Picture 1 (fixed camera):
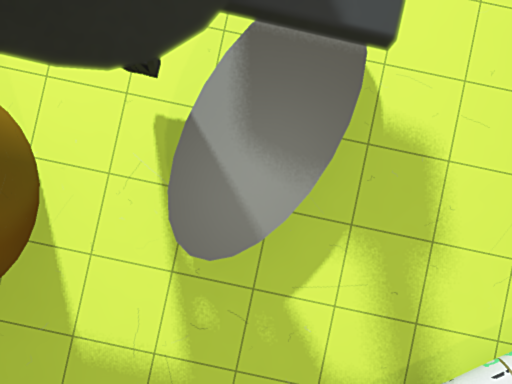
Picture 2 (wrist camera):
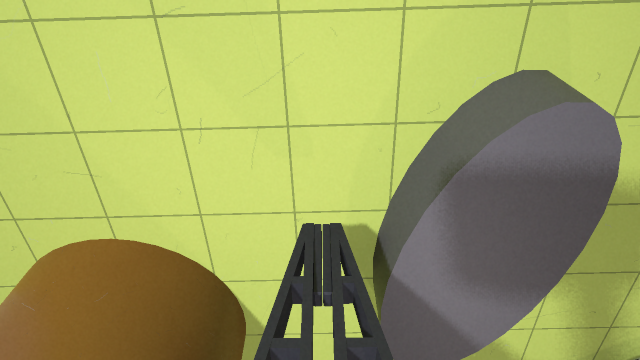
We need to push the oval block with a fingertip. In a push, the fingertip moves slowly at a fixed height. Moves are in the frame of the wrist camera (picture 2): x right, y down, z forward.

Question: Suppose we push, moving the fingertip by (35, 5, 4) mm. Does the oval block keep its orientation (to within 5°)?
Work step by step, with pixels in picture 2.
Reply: The push goes from (322, 229) to (440, 246).
In picture 2, it goes mostly right.
The center of mass is at (470, 239). Projected to the push's height, it's at (476, 252).
The push's line passes through the center of mass.
Pushing right, through the center of mass, slides it with almost no turn.
Answer: Yes.
